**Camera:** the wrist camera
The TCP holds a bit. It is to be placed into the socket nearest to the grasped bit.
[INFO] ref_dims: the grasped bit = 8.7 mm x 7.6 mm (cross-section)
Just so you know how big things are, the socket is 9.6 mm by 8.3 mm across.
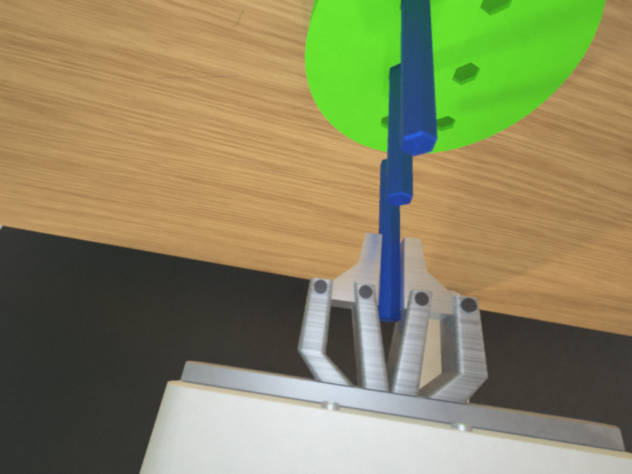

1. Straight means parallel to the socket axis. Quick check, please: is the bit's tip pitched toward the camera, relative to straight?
Yes
